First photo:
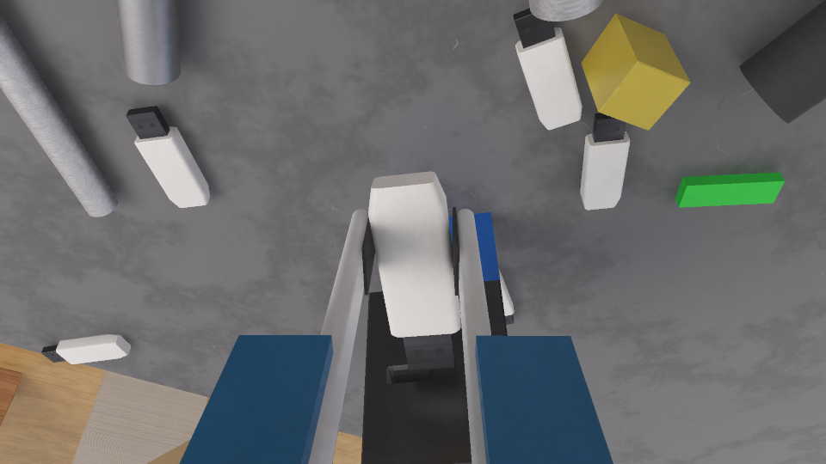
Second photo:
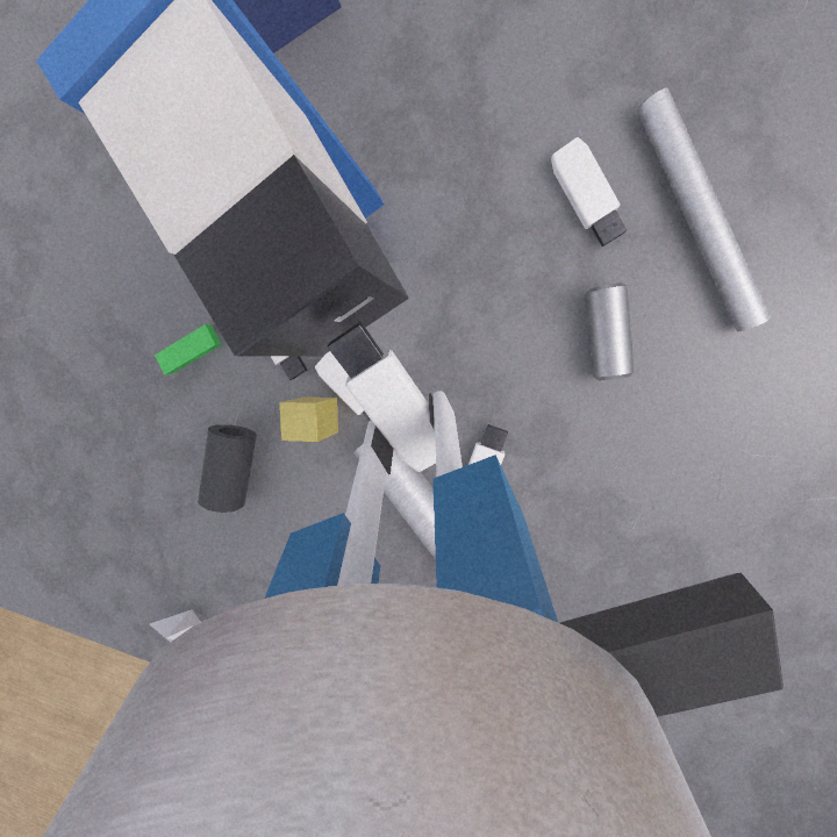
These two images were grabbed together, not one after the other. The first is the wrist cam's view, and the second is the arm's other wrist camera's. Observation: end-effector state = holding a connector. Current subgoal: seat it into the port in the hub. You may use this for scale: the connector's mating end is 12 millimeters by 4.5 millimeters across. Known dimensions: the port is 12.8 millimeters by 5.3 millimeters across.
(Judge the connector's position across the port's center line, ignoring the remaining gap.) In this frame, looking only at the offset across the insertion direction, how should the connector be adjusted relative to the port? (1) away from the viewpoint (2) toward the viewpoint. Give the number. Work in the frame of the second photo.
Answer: 2
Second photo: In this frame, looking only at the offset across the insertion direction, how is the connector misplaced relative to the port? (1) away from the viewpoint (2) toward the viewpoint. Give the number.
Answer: 1
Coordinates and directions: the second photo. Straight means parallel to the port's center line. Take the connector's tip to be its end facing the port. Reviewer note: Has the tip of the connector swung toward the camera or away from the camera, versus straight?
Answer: The tip has swung 20° toward the camera.
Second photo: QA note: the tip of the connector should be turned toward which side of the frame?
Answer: Right
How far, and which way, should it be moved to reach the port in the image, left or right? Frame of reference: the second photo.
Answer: 6 mm right
